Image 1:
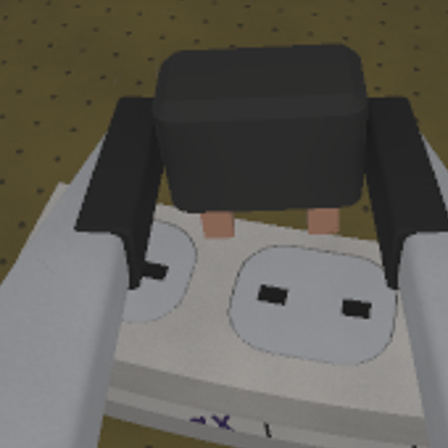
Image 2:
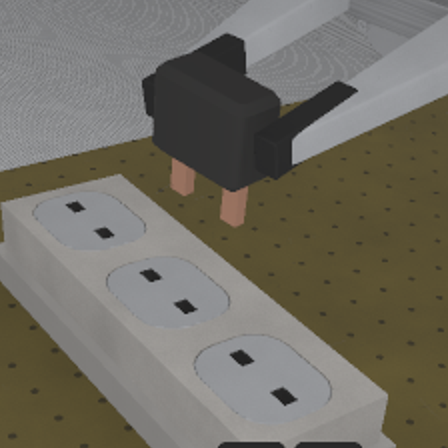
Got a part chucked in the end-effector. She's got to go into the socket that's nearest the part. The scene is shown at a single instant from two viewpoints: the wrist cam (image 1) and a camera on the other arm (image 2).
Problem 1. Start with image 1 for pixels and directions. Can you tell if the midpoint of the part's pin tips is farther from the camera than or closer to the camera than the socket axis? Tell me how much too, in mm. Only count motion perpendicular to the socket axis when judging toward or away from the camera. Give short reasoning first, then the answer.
Image 1: tip at (271, 230), socket at (314, 302)
Image 2: tip at (206, 206), socket at (167, 290)
Let g be the gap along the axis, d the offset away from image 1's camera, and s the offset to the right in image 1
s ≈ -11.6 mm
In image 1 it looks 14.0 mm out along the axis: 0.53 g + 0.85 d + 0.05 s = 14.0
In image 2 it looks 26.9 mm out along the axis: 0.83 g - 0.35 d + 0.43 s = 26.9
Solving: g = 36.1 mm, d = -5.4 mm
=> 5.4 mm closer
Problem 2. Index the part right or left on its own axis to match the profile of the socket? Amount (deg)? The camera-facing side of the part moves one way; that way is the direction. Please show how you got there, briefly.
Across its tip, its midline runs from (205, 232) to (337, 227)
Matched to the socket, that would run from (207, 222) to (336, 238)
So it's rolled about 12° right
=> 12 deg left
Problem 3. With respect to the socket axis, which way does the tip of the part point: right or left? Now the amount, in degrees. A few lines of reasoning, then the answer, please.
Tip at (271, 230)
30 mm back along its center line: (263, 128)
If it were straight, that would be at (275, 130)
The difference has a component of 12.2 px left
At about 5.44 px/mm, that's 12.2 / 5.44 = 2.2 mm
Its top leans asin(2.2 / 30) = 4° that way, so its tip points right
=> 4 deg right
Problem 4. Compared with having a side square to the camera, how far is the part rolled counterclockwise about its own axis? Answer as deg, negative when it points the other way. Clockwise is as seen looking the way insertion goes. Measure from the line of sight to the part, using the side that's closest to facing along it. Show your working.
Across its tip, its midline runs from (205, 232) to (337, 227)
Square to the camera, that would run from (205, 235) to (336, 224)
So it's rolled about 3° clockwise
=> -3
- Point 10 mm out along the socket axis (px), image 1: (317, 281)
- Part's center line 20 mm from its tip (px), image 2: (211, 149)
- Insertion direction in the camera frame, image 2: [-0.10, 0.78, 0.62]
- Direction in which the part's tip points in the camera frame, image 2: [-0.14, 0.74, 0.66]
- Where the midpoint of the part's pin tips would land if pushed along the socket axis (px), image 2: (201, 301)
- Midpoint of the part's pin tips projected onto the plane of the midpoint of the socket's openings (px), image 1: (267, 315)
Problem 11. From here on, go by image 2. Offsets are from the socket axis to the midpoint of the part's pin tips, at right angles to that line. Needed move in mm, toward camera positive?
-5.5 mm
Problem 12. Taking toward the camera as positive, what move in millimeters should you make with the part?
-5.5 mm
